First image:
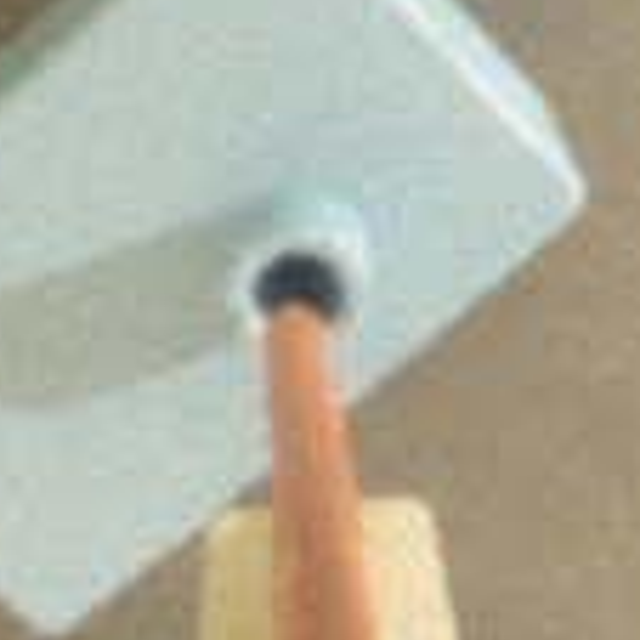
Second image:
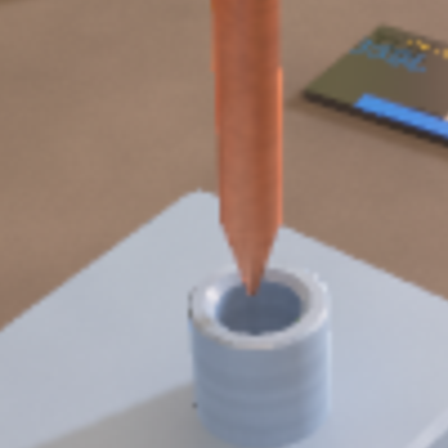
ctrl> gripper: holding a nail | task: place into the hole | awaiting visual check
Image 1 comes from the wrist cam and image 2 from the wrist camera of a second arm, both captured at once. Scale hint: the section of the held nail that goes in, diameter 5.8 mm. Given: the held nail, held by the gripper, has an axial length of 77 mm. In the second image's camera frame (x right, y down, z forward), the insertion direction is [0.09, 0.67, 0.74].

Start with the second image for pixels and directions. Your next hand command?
It's lined up and straight, so guide it straight in.
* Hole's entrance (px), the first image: [296, 299]
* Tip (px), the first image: [290, 305]
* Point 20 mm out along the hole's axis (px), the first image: [298, 386]
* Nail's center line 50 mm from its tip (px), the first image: [322, 561]
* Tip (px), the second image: [252, 292]
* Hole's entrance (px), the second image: [258, 300]
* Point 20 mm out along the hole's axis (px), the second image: [247, 124]
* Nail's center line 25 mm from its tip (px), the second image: [247, 63]
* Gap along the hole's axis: 1.2 mm
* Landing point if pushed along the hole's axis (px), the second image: [252, 302]
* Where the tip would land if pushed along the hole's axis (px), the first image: [290, 300]
